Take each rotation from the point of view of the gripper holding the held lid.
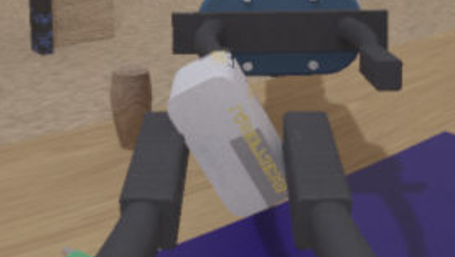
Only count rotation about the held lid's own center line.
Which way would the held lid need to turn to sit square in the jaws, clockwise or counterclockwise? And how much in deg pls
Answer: 28° clockwise
